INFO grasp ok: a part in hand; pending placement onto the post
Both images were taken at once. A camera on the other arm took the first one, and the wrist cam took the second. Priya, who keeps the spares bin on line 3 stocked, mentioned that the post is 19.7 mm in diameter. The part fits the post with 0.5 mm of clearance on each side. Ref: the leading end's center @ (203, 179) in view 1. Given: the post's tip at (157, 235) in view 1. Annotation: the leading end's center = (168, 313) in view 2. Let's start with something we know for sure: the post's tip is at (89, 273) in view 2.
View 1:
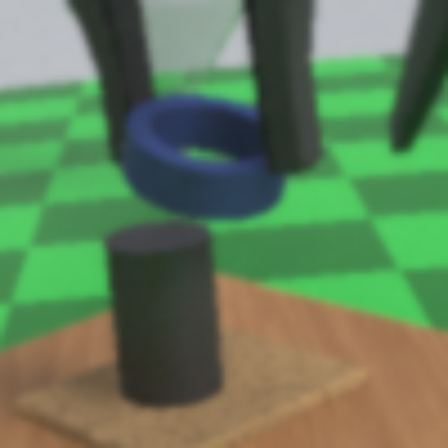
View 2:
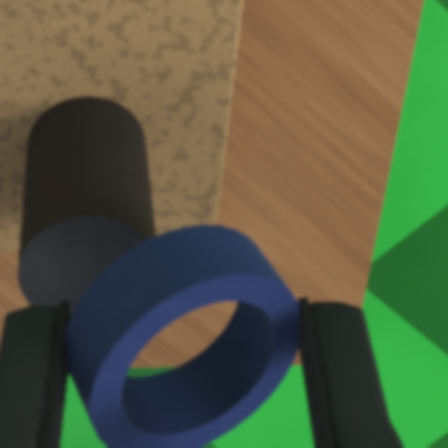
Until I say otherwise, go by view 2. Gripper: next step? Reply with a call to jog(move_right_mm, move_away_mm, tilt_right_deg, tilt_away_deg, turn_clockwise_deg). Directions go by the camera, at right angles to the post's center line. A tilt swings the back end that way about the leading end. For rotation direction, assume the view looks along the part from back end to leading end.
jog(-10.2, 2.1, -20, -3, 0)
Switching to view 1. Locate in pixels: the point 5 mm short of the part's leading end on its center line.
(207, 154)
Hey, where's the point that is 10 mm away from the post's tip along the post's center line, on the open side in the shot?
(152, 182)
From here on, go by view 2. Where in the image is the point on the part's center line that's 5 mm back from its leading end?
(185, 342)
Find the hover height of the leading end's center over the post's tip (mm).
11 mm
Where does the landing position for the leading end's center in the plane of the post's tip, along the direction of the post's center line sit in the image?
(161, 255)
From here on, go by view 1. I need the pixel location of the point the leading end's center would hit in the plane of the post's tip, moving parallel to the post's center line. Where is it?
(208, 239)
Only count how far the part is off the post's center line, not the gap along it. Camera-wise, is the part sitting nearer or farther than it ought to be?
nearer
